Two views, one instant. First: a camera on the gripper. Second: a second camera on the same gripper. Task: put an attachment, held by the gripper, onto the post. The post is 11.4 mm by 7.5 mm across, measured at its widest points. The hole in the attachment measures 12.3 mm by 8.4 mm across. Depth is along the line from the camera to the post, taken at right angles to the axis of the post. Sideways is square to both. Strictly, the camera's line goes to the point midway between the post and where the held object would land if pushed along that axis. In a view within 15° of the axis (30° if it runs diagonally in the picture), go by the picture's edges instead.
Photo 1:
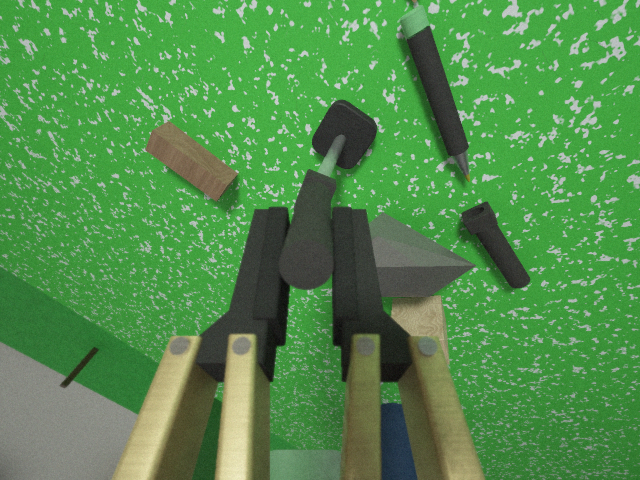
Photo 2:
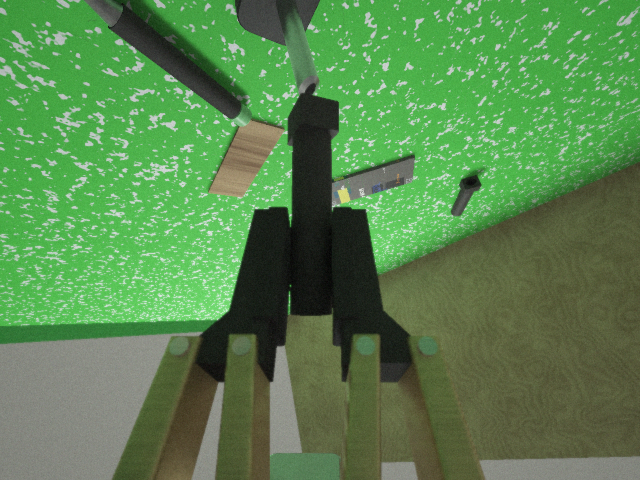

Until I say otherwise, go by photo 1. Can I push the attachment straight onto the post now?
Not yet. Tilt the attachment's back end 5° left and 19° to the far side, pivoting on its leading end. Roll it 10° clockwise, as seen from its back end. Shift the attachment 1.6 mm to the far side. Then slide it straight on.
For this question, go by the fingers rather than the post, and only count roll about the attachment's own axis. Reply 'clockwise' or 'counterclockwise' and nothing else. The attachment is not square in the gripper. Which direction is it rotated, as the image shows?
clockwise
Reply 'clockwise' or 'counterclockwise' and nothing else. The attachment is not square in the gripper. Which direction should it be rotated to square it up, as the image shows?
counterclockwise
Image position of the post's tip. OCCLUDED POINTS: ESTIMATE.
[318, 185]
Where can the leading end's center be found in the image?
[315, 191]
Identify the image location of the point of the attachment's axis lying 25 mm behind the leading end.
[313, 207]
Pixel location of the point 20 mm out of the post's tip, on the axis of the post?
[307, 206]
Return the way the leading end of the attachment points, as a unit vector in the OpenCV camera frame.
[0.00, -0.41, 0.91]
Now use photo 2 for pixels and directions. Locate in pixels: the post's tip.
[309, 91]
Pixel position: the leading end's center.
[312, 109]
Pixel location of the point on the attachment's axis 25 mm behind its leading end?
[311, 171]
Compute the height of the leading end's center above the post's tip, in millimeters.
8.3 mm
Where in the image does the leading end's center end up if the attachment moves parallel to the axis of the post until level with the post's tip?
[308, 94]
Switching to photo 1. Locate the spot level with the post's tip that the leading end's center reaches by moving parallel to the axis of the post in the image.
[319, 183]
